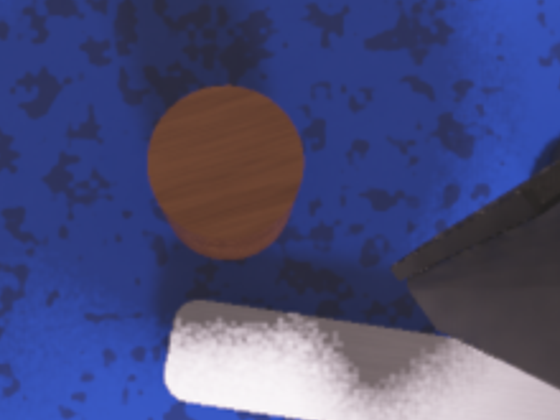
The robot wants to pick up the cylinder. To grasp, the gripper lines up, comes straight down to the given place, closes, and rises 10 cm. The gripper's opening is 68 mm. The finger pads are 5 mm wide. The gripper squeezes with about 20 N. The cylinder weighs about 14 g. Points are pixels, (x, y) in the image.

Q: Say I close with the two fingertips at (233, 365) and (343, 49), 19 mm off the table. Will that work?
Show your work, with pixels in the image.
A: Way in: clear.
The fingers overlap it by 17 mm from their tips.
They meet a corner or a slope.
That's too steep for friction to hold.
Answer: No.
